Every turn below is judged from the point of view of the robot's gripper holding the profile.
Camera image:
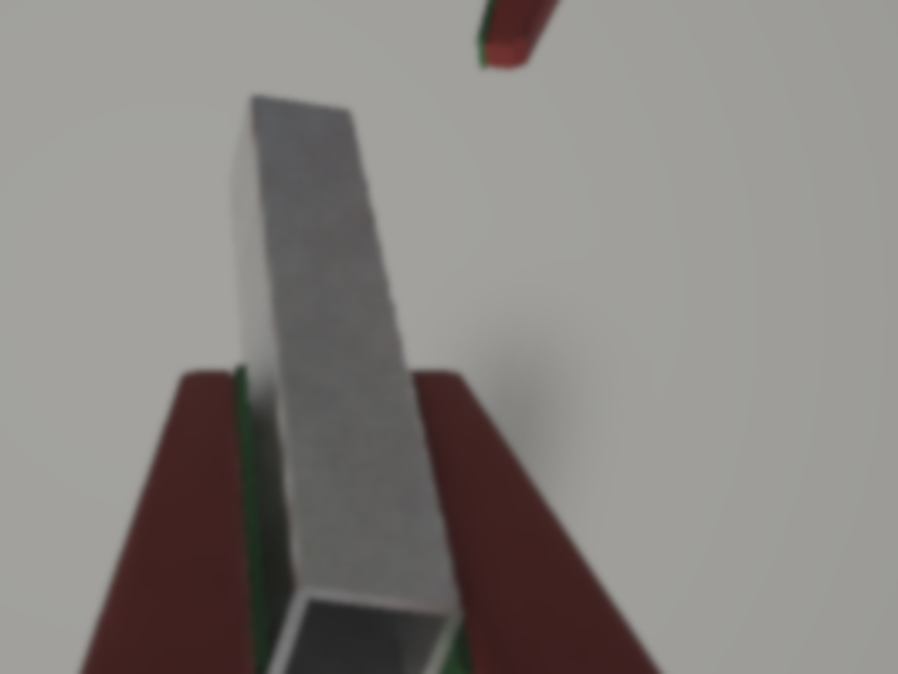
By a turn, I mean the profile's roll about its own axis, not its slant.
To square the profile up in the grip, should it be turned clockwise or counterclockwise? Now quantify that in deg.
10.1 deg counterclockwise
